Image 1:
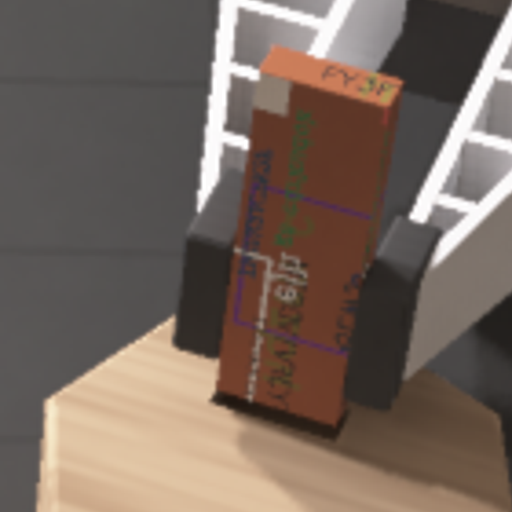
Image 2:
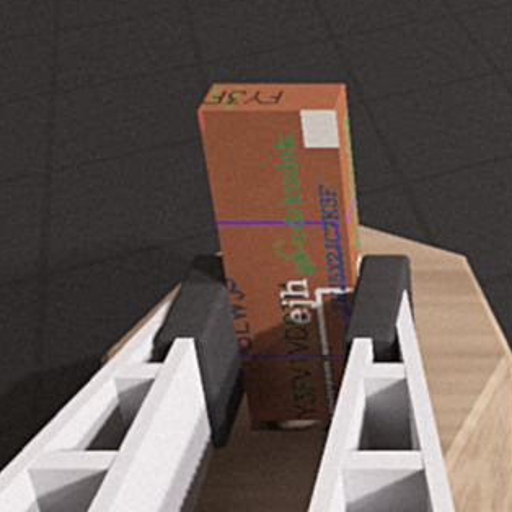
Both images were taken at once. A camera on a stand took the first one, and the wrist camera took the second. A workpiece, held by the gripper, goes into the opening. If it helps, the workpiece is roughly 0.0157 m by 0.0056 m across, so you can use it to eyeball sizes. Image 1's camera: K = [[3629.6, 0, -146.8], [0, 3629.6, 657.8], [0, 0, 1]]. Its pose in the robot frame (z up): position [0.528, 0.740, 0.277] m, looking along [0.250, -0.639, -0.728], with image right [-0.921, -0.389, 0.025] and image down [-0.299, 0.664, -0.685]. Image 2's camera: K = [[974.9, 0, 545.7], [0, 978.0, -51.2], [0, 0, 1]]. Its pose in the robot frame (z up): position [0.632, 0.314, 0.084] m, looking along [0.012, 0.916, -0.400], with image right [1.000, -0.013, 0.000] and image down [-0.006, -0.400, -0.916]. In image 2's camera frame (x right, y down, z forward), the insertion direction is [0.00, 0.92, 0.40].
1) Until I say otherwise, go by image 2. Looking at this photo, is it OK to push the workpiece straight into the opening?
Yes. It's lined up and straight, so slide it straight in.

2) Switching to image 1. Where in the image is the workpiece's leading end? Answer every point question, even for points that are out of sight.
(282, 394)

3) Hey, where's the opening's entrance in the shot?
(280, 406)

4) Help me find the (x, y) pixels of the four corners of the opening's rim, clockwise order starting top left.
(225, 371), (352, 409), (335, 441), (208, 402)

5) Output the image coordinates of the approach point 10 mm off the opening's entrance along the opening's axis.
(289, 345)

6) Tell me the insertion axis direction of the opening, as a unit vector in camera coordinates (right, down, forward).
[-0.03, 0.69, 0.73]

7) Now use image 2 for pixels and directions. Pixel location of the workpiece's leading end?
(313, 404)

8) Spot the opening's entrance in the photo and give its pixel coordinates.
(315, 410)

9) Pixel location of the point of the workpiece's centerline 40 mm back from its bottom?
(281, 161)

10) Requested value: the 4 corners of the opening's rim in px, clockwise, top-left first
(261, 391), (379, 391), (371, 430), (248, 430)

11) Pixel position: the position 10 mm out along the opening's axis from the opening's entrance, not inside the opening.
(308, 356)

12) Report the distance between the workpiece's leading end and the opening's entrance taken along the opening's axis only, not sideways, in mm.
2 mm

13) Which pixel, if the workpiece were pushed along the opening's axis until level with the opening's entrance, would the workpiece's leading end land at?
(314, 412)

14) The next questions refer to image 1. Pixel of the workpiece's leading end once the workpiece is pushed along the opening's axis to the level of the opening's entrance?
(281, 404)

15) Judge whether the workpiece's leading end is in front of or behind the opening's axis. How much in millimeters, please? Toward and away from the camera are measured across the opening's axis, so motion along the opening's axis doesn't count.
0 mm
